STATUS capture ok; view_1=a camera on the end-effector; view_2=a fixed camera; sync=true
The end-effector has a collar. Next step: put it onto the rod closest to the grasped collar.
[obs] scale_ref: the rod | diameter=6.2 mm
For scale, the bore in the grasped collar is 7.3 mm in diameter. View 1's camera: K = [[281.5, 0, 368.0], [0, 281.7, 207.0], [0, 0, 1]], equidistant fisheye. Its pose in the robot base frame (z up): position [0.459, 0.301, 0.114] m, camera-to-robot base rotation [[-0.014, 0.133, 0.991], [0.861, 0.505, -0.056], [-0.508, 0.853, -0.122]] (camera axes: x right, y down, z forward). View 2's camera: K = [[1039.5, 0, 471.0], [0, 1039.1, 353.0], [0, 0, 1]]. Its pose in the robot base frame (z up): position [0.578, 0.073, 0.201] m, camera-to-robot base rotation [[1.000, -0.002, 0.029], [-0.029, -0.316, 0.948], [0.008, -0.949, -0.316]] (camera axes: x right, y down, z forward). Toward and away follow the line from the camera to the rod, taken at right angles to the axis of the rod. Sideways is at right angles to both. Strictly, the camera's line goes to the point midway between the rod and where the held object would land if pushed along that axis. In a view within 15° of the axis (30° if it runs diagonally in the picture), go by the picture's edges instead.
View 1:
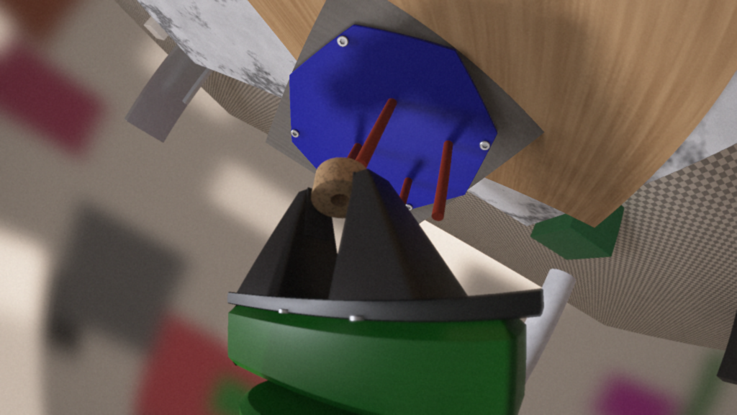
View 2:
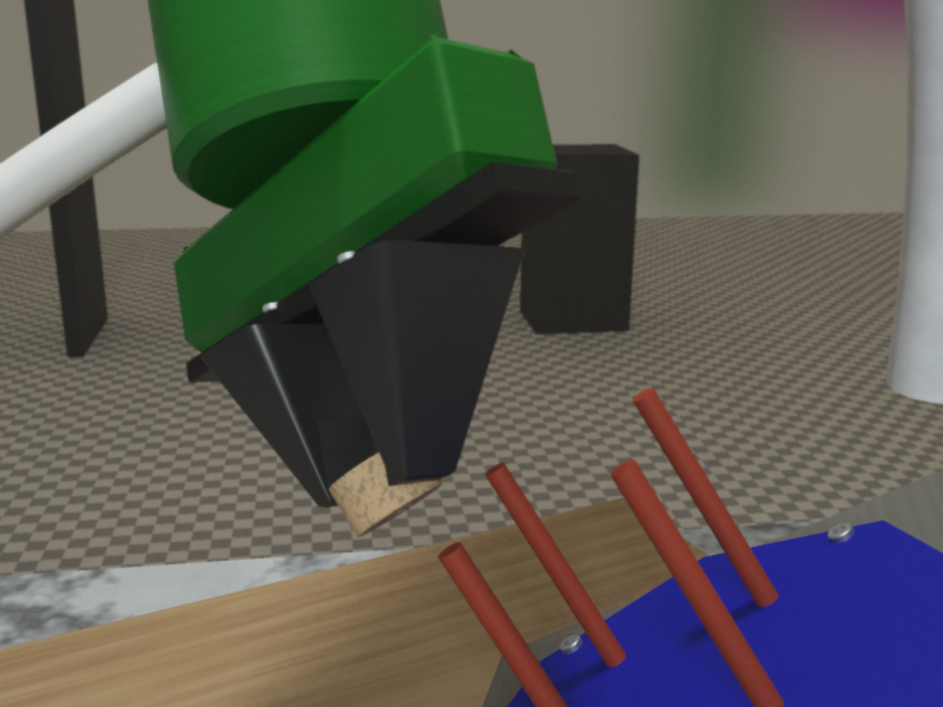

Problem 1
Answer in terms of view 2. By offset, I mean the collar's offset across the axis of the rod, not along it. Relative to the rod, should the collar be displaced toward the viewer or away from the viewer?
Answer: Away from the viewer
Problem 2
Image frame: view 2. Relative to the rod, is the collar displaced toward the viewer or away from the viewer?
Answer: Toward the viewer
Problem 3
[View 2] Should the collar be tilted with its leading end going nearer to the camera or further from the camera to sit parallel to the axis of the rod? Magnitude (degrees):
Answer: 16° further
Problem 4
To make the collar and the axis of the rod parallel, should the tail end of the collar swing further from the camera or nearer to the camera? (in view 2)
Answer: nearer
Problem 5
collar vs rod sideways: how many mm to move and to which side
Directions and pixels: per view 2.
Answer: 4.2 mm, right
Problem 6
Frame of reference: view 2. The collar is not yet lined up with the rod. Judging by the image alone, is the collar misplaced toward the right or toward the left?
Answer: Toward the left
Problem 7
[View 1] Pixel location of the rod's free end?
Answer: (360, 164)
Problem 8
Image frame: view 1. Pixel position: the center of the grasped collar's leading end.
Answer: (342, 177)
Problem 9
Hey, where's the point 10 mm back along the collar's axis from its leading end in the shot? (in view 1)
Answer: (340, 196)
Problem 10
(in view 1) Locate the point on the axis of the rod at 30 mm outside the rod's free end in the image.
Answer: (336, 214)
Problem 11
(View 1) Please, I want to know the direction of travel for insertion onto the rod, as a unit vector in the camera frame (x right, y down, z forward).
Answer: [0.29, -0.72, 0.64]
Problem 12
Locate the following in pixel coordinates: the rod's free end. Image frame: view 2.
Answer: (449, 550)
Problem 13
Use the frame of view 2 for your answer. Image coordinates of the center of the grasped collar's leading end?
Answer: (400, 510)
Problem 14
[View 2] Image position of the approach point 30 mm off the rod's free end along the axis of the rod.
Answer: (377, 440)
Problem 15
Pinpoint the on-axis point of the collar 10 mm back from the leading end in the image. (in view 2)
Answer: (377, 472)
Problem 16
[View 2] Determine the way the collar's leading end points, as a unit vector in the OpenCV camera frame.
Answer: [0.54, 0.83, -0.15]
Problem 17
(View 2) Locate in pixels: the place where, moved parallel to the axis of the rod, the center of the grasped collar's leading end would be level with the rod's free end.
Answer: (435, 563)
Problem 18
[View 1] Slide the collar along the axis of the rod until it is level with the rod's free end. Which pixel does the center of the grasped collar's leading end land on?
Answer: (354, 156)
